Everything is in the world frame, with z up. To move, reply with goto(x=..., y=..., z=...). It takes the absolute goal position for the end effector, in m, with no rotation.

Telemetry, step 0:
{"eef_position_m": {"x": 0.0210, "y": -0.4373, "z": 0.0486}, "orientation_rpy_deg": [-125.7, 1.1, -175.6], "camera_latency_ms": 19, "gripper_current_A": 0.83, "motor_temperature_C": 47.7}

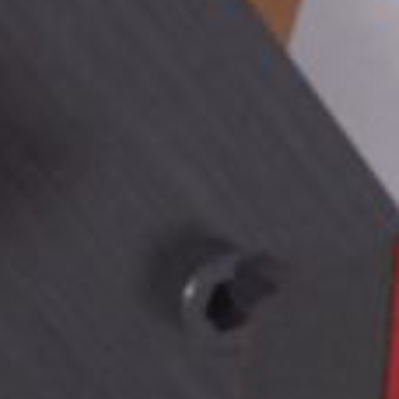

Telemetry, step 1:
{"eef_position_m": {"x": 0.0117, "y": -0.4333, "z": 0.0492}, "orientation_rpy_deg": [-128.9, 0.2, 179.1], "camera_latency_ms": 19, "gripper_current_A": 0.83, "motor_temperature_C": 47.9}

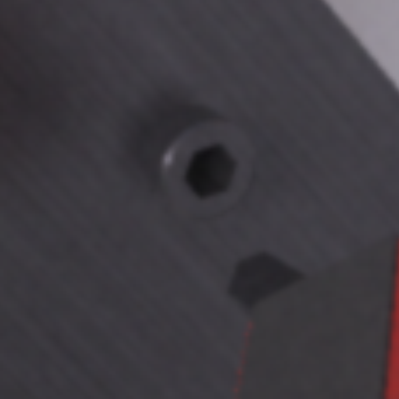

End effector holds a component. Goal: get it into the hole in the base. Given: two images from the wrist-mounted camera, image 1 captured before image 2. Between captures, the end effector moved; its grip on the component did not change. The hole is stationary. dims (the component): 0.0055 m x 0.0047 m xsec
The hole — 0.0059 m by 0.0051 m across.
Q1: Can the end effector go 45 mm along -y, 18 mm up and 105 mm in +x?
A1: goto(x=0.1167, y=-0.4783, z=0.0672)
